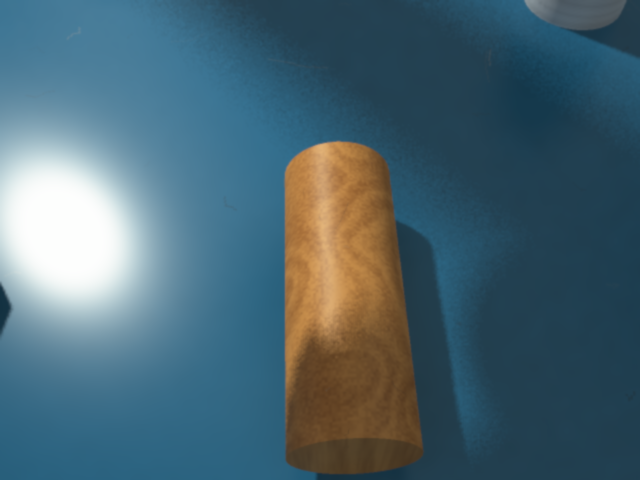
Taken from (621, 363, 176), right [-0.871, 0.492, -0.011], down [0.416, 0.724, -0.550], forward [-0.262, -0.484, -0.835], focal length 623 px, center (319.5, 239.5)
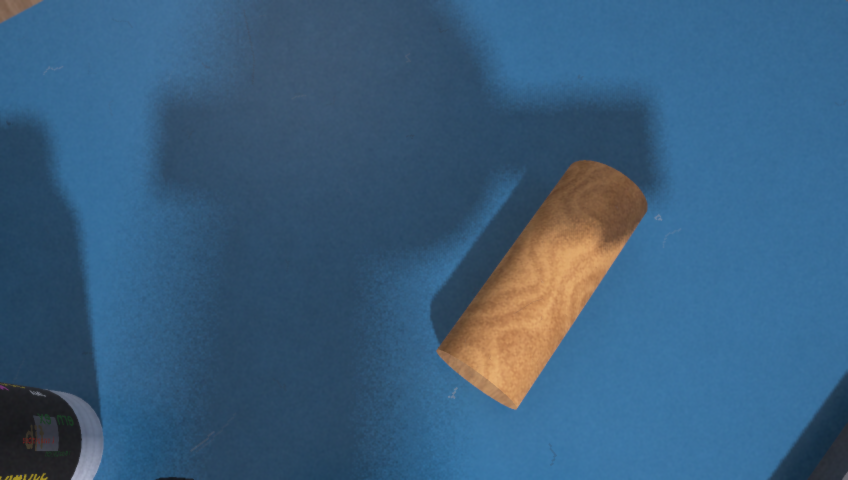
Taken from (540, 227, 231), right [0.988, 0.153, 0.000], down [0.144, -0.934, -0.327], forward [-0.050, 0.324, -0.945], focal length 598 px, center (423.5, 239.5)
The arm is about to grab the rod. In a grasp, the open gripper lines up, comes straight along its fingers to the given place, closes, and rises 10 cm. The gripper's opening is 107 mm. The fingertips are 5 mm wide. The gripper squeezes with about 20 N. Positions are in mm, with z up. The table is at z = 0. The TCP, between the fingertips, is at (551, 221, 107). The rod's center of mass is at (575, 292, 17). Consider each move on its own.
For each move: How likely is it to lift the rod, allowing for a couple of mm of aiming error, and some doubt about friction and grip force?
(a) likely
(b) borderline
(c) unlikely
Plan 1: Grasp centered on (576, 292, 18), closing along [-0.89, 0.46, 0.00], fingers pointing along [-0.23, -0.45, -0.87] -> a
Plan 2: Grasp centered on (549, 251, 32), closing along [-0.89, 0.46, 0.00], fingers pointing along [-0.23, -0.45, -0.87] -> c
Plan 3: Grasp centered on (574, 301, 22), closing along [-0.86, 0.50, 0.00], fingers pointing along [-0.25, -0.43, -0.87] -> b
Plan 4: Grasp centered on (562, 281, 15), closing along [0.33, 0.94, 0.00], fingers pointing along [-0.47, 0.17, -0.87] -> c
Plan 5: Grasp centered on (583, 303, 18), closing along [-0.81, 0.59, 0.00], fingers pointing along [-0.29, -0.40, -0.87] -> a
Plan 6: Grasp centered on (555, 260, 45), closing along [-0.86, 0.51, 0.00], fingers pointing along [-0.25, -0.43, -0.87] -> c
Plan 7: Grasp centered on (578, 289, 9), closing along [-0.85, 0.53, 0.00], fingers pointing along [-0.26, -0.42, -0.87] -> a
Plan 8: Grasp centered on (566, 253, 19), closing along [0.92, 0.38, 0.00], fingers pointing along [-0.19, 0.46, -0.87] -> c
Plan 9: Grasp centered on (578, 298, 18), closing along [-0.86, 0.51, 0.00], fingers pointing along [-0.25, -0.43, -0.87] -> a
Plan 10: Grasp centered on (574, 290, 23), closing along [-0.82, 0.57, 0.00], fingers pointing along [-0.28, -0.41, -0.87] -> a
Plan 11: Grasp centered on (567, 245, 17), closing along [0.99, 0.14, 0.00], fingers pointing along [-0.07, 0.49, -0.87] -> c
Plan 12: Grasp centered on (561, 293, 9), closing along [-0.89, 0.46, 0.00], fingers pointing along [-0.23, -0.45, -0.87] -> a
